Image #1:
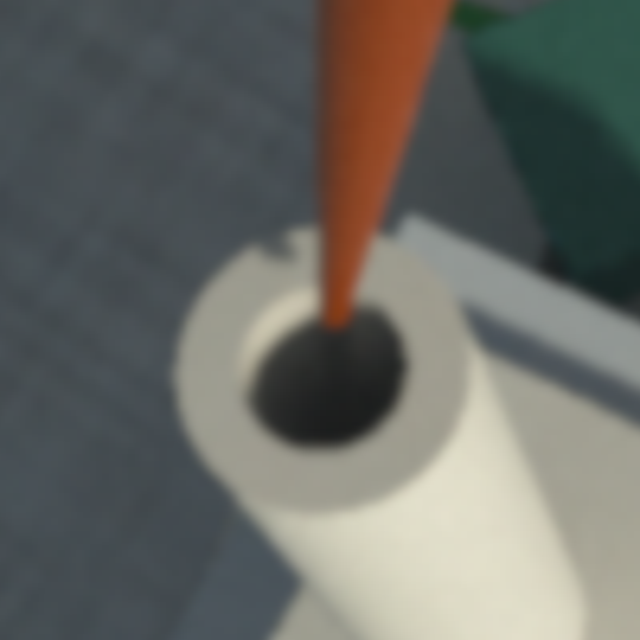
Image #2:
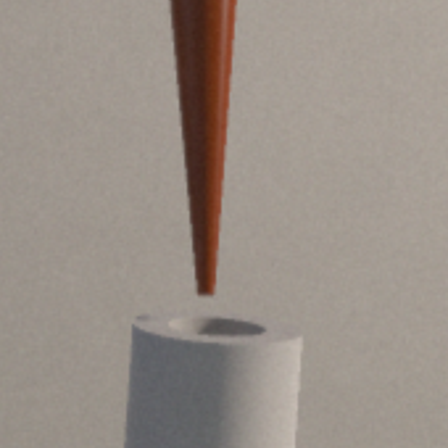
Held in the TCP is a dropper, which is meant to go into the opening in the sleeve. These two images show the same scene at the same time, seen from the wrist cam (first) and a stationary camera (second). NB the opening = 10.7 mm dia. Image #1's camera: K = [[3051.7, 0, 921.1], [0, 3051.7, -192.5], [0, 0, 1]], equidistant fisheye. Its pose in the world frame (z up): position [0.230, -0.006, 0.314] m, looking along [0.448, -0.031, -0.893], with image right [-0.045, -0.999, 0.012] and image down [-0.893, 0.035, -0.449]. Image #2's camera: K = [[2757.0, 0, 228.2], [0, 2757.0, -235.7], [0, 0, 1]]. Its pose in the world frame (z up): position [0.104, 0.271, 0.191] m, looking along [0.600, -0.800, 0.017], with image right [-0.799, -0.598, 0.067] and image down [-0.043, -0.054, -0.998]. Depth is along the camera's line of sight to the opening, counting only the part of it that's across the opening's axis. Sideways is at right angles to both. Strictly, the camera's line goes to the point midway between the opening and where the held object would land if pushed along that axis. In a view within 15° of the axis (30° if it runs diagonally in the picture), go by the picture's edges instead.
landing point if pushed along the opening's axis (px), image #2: x=204, y=321
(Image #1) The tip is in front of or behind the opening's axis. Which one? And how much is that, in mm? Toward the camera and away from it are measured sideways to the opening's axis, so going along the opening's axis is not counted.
1.8 mm behind
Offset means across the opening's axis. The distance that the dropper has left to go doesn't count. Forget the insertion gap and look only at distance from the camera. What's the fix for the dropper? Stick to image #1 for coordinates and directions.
Move it toward the camera.
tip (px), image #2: x=205, y=295
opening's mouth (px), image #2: x=217, y=326
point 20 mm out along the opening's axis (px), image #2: x=229, y=144
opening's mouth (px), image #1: x=323, y=369
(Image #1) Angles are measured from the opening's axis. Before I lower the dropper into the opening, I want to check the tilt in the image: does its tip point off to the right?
No
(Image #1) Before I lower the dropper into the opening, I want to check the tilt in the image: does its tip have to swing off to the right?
Yes
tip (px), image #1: x=333, y=313
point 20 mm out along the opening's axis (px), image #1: x=262, y=268
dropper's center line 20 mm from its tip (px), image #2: x=204, y=117
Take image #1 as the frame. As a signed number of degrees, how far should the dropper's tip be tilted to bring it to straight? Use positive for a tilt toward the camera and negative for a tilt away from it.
-6.9°
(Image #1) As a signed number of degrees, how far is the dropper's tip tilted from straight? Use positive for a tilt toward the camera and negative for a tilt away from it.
+6.9°
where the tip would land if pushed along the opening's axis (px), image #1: x=341, y=327
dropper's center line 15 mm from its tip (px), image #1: x=353, y=172
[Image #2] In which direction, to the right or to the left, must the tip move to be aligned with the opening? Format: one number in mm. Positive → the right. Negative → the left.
+1.5
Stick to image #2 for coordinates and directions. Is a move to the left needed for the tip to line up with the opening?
no
